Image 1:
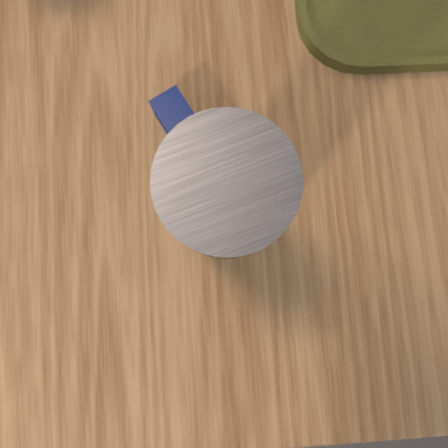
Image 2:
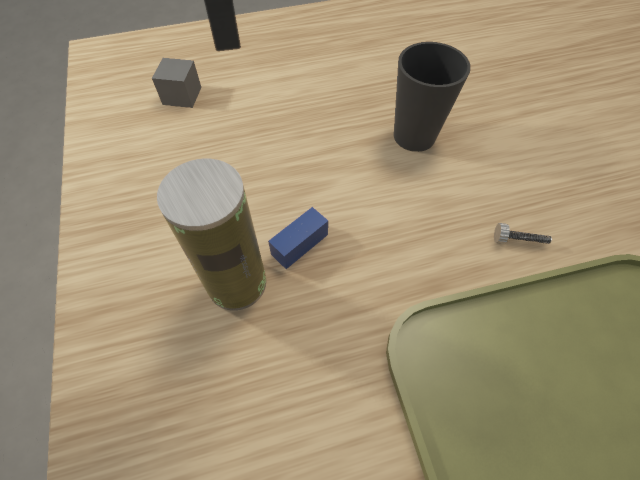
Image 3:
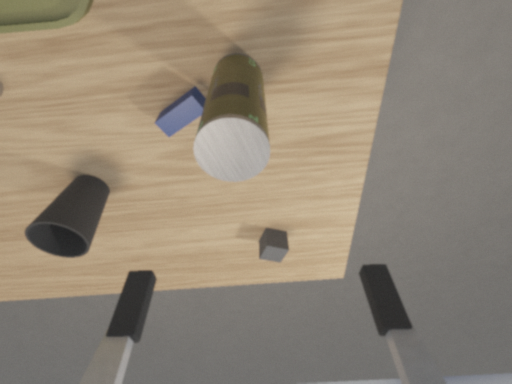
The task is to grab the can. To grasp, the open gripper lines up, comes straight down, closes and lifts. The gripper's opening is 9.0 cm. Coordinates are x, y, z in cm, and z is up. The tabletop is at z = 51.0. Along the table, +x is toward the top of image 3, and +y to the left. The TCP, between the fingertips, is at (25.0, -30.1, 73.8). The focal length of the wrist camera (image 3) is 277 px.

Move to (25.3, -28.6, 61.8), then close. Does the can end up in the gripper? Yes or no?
Yes

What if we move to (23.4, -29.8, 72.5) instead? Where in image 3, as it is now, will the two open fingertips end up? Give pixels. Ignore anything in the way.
(163, 268) and (338, 264)

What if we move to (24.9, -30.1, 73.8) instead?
(156, 275) and (359, 270)

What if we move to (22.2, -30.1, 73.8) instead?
(169, 303) and (345, 299)

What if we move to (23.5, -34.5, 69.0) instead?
(253, 214) and (401, 211)

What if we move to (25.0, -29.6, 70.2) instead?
(162, 214) and (330, 209)

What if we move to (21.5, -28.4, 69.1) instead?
(160, 237) and (298, 234)

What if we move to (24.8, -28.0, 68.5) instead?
(142, 194) and (295, 190)

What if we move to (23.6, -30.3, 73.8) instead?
(166, 290) and (356, 285)
